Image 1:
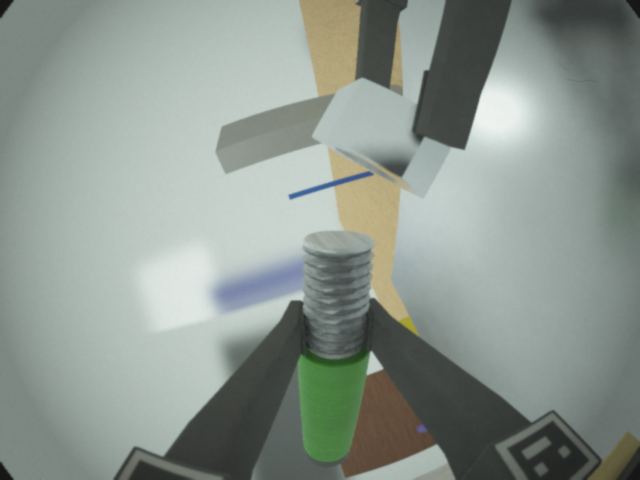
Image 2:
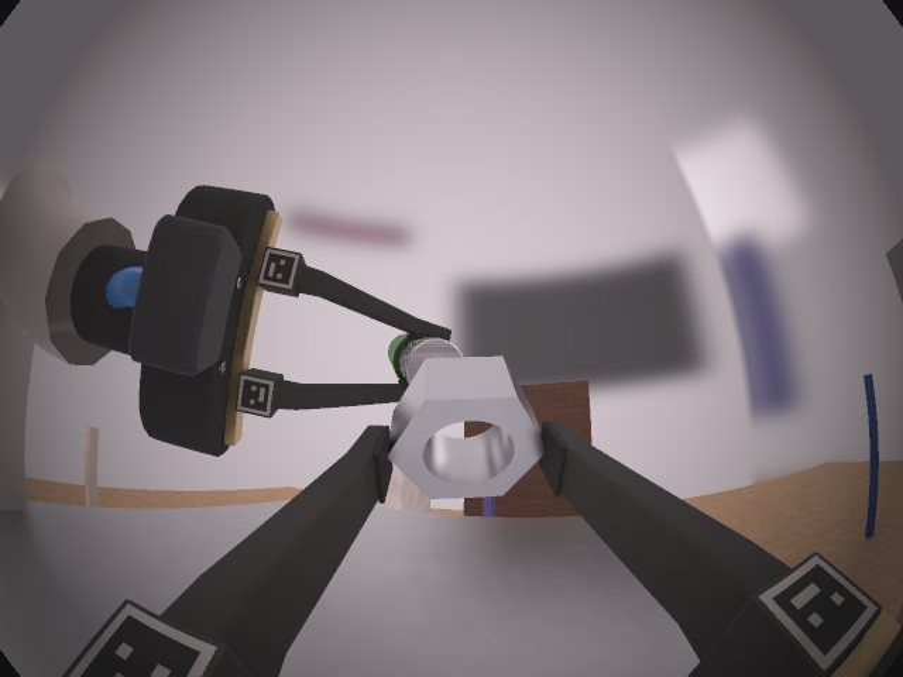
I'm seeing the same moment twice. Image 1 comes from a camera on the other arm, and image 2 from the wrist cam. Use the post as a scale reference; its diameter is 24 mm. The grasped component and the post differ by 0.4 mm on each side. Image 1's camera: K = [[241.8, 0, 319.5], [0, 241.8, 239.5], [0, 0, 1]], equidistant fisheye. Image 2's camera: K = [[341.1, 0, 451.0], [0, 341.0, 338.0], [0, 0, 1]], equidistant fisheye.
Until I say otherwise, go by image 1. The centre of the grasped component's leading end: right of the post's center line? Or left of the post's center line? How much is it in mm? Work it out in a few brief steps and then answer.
Leading end at (367,165), post at (338,238)
Gap along the axis ≈ 23.6 mm
Pushed straight on, it lands at (364,233)
Its miss has a component of 25.1 px right
Scale that way ≈ 2.96 px/mm
Offset = 25.1 / 2.96 = 8.5 mm
Answer: Right, 8.5 mm
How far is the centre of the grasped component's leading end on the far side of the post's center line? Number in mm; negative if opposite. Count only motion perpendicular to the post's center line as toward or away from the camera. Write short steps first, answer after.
Leading end at (367,165), post at (338,238)
Gap along the axis ≈ 23.6 mm
Pushed straight on, it lands at (364,233)
Its miss has a component of 5.9 px away from the camera
Scale that way ≈ 0.74 px/mm
Offset = 5.9 / 0.74 = 8.0 mm
Answer: +8.0
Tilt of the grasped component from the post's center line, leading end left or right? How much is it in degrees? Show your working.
Leading end at (367,165)
20 mm back along its center line: (394,116)
If it were straight, that would be at (367,108)
The difference has a component of 26.8 px right
At about 2.92 px/mm, that's 26.8 / 2.92 = 9.2 mm
Its back end leans asin(9.2 / 20) = 27° that way, so its leading end points left
Answer: Left, 27°
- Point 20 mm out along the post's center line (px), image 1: (340,175)
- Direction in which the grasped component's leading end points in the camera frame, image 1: [-0.47, 0.84, 0.28]
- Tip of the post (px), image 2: (436,369)
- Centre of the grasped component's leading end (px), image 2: (463,409)
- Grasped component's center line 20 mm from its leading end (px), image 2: (468,454)
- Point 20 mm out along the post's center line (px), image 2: (446,375)
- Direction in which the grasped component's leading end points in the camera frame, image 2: [-0.05, -0.44, 0.90]
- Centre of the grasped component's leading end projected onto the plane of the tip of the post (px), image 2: (448,396)
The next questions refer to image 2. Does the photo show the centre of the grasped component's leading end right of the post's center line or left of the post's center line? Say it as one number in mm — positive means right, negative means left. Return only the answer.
+4.6
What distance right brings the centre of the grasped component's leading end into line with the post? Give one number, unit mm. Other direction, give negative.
-4.6
